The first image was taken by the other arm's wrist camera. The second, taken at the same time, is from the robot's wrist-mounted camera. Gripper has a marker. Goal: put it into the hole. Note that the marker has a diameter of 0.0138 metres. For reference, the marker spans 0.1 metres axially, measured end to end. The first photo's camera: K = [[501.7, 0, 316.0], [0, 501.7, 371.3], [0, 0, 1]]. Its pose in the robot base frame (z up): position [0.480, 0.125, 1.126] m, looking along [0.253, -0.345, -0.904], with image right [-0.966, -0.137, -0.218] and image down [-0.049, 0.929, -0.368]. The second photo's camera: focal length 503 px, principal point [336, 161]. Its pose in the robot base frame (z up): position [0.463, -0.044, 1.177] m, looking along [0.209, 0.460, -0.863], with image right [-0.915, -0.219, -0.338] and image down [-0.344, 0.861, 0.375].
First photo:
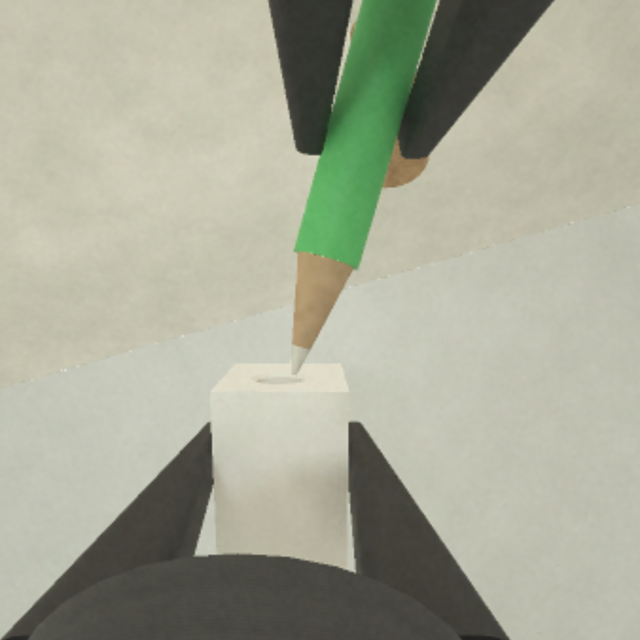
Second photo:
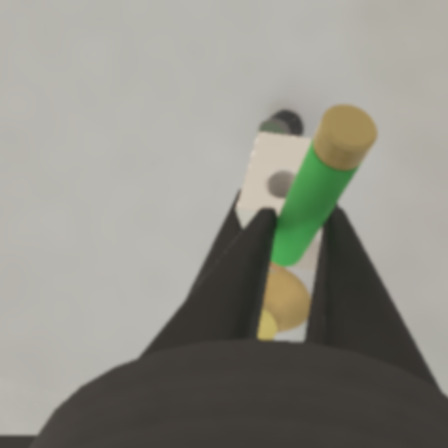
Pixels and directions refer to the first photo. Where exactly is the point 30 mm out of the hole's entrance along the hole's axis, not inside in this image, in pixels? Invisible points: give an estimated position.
[278, 277]
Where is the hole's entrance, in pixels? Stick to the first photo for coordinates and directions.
[280, 378]
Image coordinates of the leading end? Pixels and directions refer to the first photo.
[293, 374]
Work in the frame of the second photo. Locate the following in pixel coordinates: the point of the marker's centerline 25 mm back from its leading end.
[285, 247]
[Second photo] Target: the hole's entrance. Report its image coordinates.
[282, 182]
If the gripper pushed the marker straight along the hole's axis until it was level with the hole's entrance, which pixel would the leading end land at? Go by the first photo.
[293, 420]
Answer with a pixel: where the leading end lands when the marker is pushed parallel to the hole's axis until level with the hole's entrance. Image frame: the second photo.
[274, 280]
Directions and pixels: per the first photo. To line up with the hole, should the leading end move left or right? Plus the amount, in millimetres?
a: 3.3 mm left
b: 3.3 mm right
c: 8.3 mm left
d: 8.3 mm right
a
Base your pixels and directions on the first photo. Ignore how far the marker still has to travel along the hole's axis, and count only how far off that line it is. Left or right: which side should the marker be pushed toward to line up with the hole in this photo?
left
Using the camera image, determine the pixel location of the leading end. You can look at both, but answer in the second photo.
[272, 271]
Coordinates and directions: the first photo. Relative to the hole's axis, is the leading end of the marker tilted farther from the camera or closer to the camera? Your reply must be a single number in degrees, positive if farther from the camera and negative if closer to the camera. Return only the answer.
-2
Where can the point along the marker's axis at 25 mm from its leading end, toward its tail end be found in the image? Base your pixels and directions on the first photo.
[326, 257]
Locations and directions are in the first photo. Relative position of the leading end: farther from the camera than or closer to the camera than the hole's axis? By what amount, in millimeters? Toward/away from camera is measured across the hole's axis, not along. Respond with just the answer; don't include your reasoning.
45.8 mm closer
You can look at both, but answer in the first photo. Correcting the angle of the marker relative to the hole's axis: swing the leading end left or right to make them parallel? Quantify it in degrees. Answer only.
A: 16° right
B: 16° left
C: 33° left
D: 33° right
A
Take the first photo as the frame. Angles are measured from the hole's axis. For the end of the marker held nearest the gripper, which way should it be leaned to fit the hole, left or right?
left
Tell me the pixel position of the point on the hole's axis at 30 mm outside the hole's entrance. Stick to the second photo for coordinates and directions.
[276, 146]
